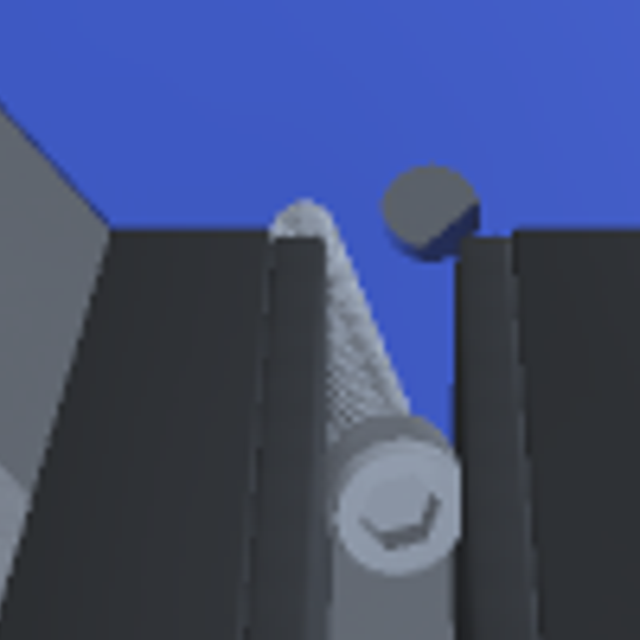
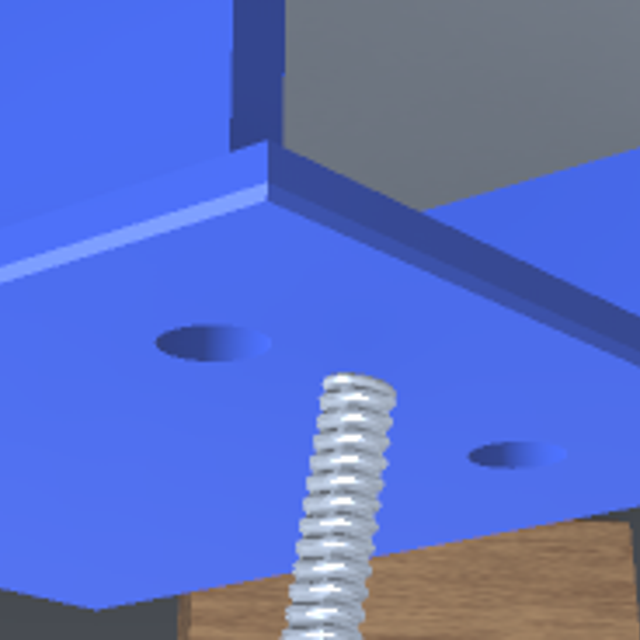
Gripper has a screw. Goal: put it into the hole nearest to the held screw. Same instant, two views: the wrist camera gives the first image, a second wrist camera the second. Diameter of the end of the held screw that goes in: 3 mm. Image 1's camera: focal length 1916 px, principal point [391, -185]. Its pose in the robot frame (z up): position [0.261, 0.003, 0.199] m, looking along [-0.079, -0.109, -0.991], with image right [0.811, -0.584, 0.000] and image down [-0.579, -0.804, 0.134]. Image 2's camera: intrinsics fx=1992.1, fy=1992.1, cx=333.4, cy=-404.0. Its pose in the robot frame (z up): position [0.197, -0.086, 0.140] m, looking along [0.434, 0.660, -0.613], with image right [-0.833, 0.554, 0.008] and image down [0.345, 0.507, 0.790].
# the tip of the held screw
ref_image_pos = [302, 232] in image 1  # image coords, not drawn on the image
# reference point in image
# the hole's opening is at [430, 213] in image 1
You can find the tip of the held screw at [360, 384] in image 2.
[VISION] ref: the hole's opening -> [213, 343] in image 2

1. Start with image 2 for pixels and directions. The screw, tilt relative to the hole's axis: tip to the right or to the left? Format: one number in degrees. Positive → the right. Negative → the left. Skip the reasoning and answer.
10
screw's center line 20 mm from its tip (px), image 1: [374, 440]
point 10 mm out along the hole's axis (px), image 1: [435, 298]
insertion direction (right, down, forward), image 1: [0.00, -0.13, 0.99]
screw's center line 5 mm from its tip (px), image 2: [339, 520]
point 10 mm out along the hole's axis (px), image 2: [205, 625]
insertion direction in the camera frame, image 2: [-0.01, -0.79, 0.61]
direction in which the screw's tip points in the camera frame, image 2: [0.16, -0.77, 0.62]
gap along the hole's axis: 1.6 mm
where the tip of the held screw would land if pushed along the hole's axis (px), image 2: [359, 341]
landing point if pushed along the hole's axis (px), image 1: [304, 219]
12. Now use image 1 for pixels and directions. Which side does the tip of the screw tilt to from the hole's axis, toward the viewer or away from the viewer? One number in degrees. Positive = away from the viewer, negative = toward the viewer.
0
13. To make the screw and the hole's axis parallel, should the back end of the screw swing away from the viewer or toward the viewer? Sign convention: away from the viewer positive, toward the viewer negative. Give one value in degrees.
0
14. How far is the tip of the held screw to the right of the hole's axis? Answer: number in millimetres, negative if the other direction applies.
-5.7
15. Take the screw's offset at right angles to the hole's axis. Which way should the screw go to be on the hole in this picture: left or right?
right
